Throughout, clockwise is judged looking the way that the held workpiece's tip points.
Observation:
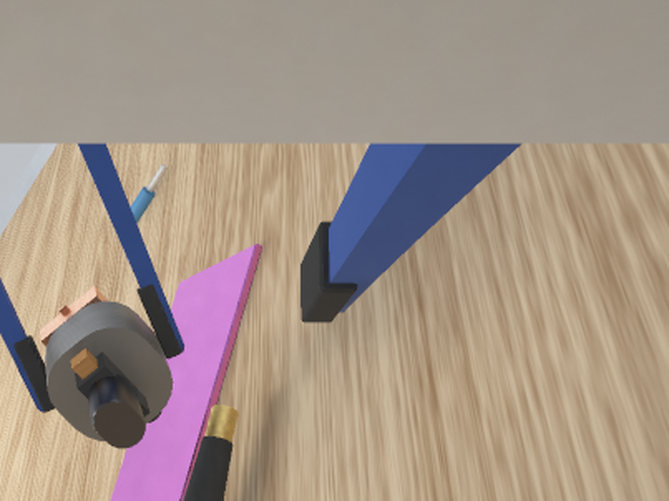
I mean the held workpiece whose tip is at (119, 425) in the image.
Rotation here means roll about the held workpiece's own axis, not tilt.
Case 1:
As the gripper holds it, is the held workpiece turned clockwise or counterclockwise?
clockwise
